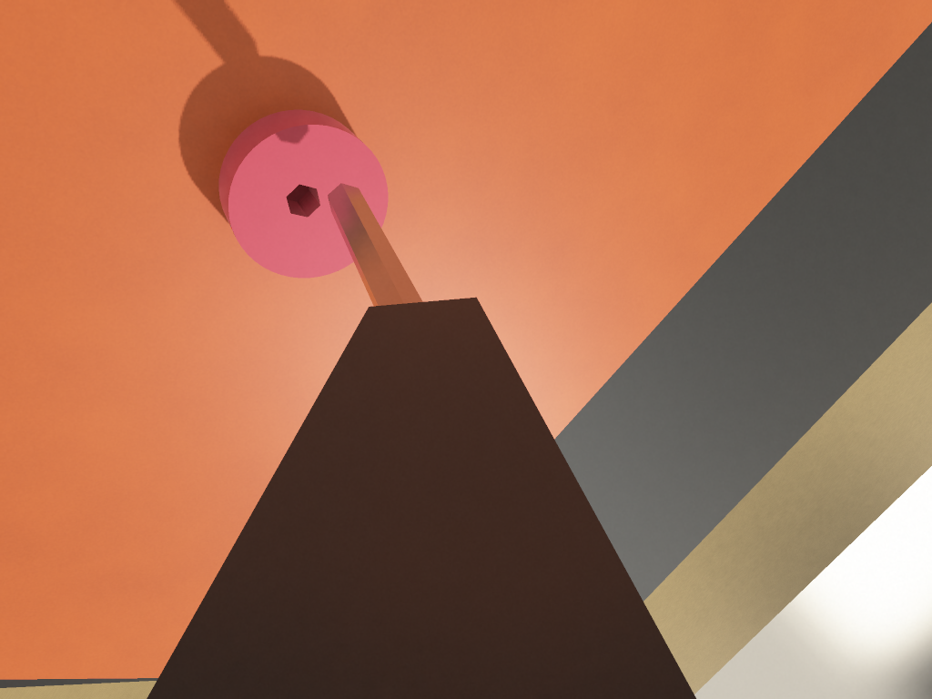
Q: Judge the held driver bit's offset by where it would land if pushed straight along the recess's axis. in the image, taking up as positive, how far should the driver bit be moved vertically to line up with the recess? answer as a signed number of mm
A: -4.2 mm
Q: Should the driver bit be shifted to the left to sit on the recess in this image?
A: Yes
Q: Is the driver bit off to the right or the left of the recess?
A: It's off to the right.
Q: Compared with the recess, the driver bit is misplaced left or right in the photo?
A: Right
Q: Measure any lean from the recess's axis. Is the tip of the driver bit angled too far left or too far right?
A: Too far right
